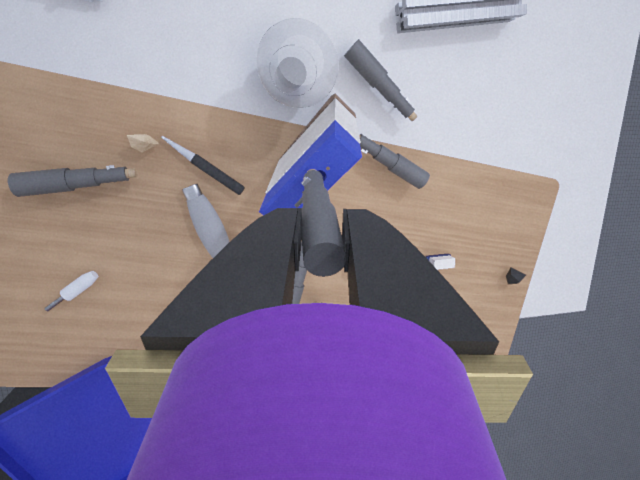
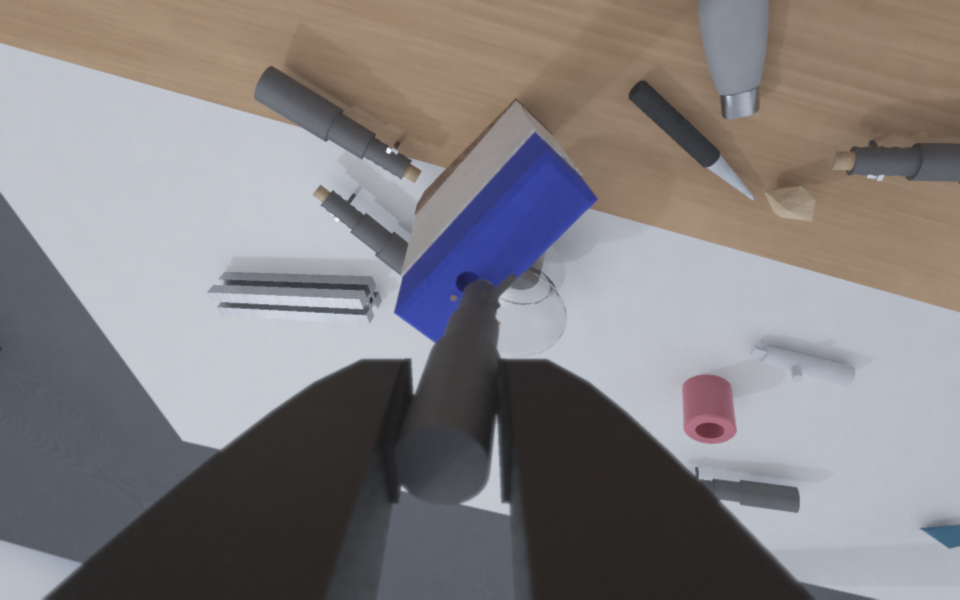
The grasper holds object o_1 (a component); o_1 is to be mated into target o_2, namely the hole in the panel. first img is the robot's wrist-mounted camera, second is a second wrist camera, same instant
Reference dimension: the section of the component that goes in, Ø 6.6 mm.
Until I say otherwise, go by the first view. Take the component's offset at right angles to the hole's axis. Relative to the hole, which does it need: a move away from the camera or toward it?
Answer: away
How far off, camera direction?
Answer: 1.1 mm too close to the camera.
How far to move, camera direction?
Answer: 1.1 mm away from the camera.
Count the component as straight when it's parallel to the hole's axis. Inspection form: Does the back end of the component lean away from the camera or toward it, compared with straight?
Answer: The back end leans 3° away from the camera.
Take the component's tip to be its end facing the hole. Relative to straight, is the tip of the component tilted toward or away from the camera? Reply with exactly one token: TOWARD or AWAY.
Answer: TOWARD
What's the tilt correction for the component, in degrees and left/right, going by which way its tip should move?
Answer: 7° right
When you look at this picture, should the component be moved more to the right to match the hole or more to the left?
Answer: right
